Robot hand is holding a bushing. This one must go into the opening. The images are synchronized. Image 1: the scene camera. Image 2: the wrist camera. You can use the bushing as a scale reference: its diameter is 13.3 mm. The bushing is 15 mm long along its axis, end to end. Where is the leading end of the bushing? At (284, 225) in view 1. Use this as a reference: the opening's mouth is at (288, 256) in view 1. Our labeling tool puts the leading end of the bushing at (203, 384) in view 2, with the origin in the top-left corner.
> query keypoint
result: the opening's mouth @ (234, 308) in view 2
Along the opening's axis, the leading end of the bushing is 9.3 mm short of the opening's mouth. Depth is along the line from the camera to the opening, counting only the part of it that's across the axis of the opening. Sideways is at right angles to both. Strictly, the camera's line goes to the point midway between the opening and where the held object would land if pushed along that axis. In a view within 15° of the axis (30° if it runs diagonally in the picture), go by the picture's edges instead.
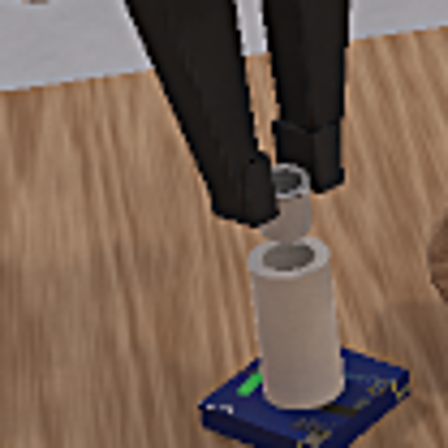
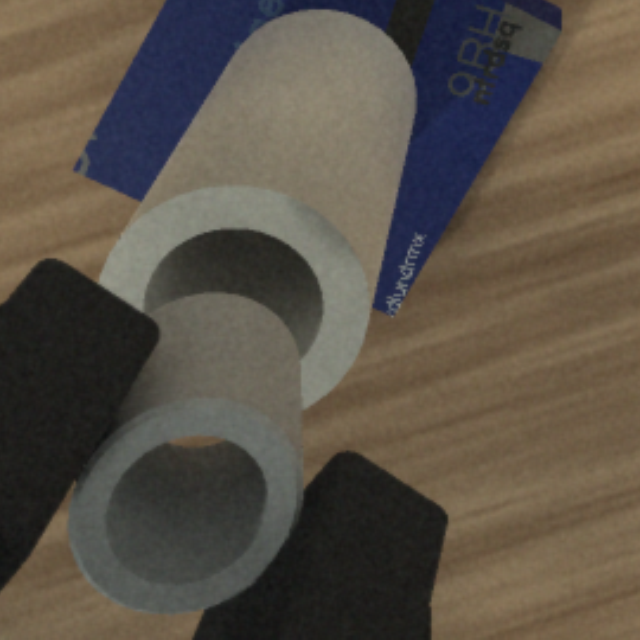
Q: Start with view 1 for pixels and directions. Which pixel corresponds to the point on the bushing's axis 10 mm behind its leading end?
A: (284, 195)
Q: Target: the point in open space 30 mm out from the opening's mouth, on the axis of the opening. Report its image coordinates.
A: (276, 153)
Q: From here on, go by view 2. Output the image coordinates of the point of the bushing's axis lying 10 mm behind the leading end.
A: (193, 463)
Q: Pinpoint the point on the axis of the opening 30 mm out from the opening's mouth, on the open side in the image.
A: (103, 625)
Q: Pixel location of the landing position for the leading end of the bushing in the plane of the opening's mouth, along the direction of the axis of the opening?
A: (234, 308)
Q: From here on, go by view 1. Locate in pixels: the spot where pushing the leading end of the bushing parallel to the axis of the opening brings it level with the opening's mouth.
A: (288, 256)
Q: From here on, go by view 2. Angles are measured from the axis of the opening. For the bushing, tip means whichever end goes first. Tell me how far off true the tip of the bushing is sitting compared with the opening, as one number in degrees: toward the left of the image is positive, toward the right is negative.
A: 8°
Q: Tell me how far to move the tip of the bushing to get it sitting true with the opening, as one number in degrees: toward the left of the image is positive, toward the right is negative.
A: -8°
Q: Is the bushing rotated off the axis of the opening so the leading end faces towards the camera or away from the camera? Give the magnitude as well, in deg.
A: away, 11°
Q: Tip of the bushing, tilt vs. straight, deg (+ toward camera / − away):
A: -11°
